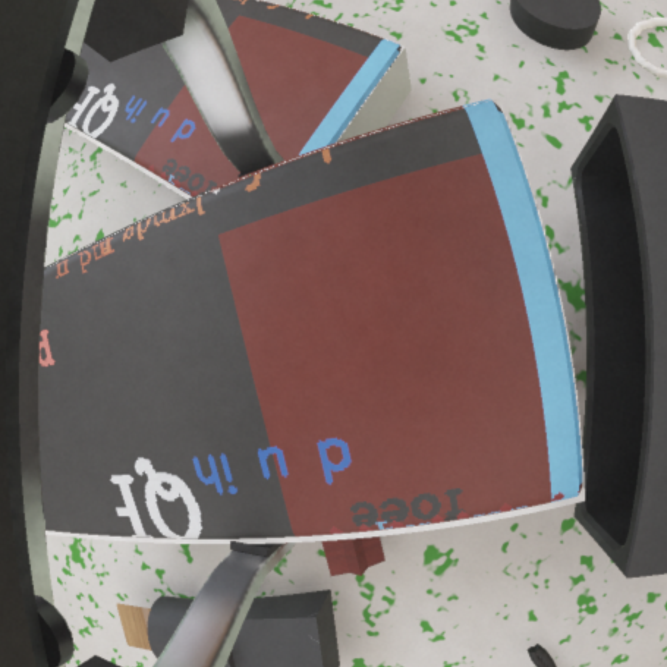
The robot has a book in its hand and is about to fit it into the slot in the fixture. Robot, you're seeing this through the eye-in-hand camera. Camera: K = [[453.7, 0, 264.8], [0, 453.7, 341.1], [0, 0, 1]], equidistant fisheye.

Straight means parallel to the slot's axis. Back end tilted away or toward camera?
away
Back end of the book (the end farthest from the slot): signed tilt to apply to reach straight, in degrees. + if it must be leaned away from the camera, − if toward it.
-2°
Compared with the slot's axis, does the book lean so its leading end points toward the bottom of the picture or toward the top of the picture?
Up
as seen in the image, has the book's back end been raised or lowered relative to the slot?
it's been lowered.
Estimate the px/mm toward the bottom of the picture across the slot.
6.0
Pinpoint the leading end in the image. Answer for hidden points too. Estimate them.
[545, 297]
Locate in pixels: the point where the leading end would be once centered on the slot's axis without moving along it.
[549, 334]
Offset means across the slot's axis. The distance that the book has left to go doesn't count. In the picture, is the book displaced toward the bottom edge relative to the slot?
No
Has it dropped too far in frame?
No
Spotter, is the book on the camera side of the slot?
No
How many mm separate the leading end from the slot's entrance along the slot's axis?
12.0 mm
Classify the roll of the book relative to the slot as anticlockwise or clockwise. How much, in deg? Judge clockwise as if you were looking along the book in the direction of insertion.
Clockwise, 9°
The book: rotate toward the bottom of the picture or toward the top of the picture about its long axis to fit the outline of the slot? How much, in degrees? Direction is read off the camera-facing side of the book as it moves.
Up, 9°
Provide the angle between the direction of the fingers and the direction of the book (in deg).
92°
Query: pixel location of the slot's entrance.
[613, 334]
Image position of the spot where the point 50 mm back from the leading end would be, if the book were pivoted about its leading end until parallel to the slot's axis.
[267, 300]
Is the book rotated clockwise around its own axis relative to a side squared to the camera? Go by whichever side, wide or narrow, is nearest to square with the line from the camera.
Yes
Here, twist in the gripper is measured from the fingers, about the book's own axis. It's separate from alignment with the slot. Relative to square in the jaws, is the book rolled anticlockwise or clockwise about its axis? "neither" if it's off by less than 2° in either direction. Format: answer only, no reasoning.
Clockwise
